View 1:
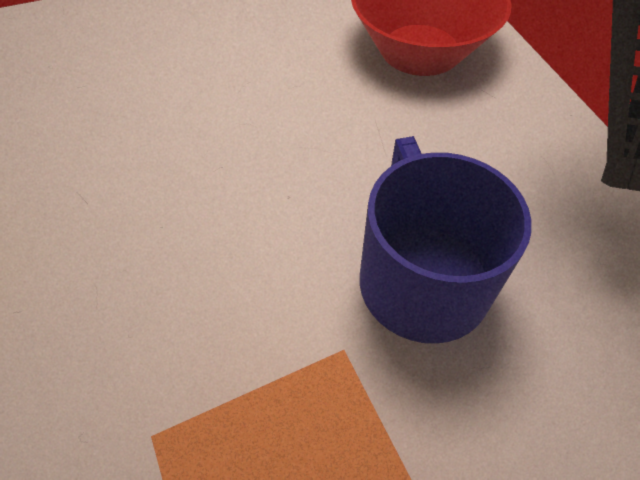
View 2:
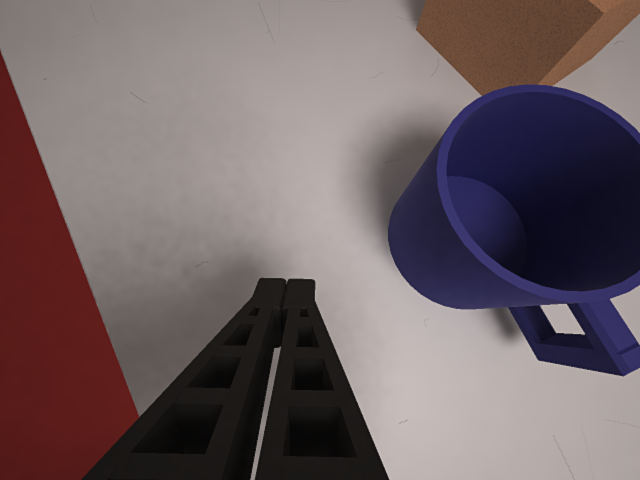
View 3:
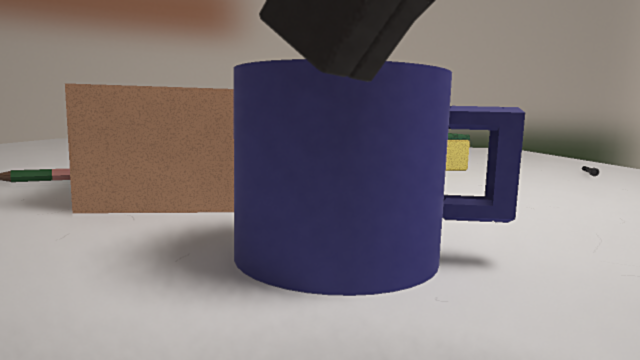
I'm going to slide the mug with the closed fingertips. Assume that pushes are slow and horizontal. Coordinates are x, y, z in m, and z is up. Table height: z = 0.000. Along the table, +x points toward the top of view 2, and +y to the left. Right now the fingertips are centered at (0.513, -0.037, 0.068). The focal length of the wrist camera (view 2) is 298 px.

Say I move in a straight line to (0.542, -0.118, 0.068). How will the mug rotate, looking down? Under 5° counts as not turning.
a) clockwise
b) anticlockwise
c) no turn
c
